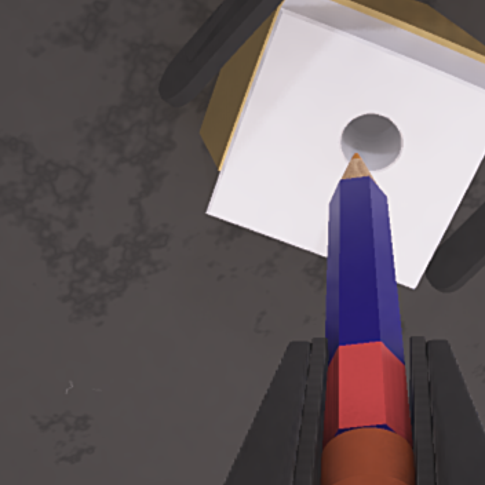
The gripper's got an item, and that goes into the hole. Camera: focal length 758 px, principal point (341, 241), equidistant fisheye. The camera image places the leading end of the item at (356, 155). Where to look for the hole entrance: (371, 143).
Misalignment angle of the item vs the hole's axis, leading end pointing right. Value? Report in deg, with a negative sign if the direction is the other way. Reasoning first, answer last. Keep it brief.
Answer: Leading end at (356, 155)
50 mm back along its center line: (361, 300)
If it were straight, that would be at (349, 282)
The difference has a component of 12.8 px right
At about 6.77 px/mm, that's 12.8 / 6.77 = 1.9 mm
Its tail end leans asin(1.9 / 50) = 2° that way, so its leading end points left
So: -2
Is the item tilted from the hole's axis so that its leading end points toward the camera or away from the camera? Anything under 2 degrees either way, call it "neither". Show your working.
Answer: Leading end at (356, 155)
50 mm back along its center line: (361, 300)
If it were straight, that would be at (349, 282)
The difference has a component of 18.3 px away from the camera
At about 5.72 px/mm, that's 18.3 / 5.72 = 3.2 mm
Its tail end leans asin(3.2 / 50) = 4° that way, so its leading end points toward the camera
So: Toward
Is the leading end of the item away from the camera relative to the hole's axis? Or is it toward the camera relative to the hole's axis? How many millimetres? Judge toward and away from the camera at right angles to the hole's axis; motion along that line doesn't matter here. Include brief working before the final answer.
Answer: Leading end at (356, 155), hole at (371, 143)
Gap along the axis ≈ 0.2 mm
Pushed straight in, it lands at (356, 154)
Its miss has a component of 11.8 px away from the camera
Scale that way ≈ 4.53 px/mm
Offset = 11.8 / 4.53 = 2.6 mm
So: 2.6 mm away
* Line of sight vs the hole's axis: 21 degrees
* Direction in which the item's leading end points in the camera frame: [0.00, -0.53, 0.85]
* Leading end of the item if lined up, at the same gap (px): (371, 143)
